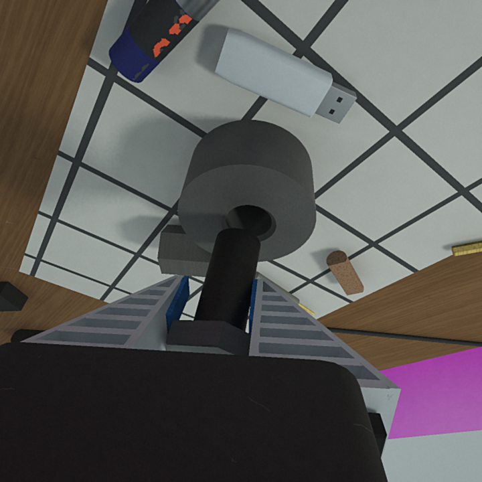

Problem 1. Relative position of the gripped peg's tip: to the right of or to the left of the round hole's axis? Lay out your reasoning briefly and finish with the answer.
Tip at (238, 242), round hole at (248, 225)
Gap along the axis ≈ 7.4 mm
Pushed straight in, it lands at (239, 229)
Its miss has a component of 8.1 px to the left
Scale that way ≈ 2.24 px/mm
Offset = 8.1 / 2.24 = 3.6 mm
Answer: Left
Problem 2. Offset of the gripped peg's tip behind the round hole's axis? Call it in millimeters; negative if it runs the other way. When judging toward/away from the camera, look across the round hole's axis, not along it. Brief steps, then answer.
Tip at (238, 242), round hole at (248, 225)
Gap along the axis ≈ 7.4 mm
Pushed straight in, it lands at (239, 229)
Its miss has a component of 5.6 px away from the viewer
Scale that way ≈ 1.51 px/mm
Offset = 5.6 / 1.51 = 3.7 mm
Answer: 3.7
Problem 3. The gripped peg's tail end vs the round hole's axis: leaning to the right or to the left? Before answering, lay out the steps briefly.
Tip at (238, 242)
30 mm back along its center line: (224, 304)
If it were straight, that would be at (231, 302)
The difference has a component of 7.1 px to the left
At about 2.62 px/mm, that's 7.1 / 2.62 = 2.7 mm
Its tail end leans asin(2.7 / 30) = 5° that way, so its tip points to the right
Answer: Left
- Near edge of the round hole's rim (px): (250, 208)
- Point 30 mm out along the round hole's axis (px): (243, 282)
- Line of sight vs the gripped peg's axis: 55 deg
